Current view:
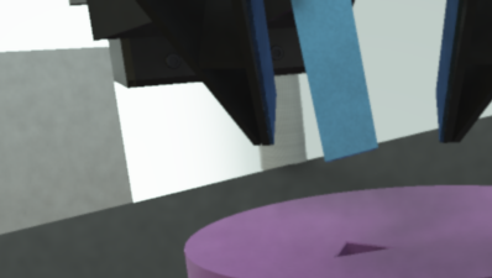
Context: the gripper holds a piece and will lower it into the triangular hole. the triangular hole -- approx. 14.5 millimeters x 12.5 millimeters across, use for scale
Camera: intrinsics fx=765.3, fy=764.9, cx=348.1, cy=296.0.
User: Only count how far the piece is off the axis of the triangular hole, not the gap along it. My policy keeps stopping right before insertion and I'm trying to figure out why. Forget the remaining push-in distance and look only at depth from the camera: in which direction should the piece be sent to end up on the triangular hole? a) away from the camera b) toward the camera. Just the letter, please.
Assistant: a
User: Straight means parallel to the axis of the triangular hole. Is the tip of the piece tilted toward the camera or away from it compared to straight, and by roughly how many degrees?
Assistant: Away from the camera, 2.4°
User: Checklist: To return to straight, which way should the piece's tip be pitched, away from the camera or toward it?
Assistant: The tip should be pitched 2.4° toward the camera.
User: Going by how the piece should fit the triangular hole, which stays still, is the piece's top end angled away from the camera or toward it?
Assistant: The top end is angled 2.4 degrees toward the camera.
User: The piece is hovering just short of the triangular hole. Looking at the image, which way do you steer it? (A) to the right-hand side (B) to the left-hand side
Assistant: A
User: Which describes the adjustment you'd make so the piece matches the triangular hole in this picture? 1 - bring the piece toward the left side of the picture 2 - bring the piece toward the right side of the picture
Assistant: 2
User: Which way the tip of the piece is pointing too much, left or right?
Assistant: It points too much to the right.
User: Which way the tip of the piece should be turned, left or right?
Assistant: It should be turned to the left.
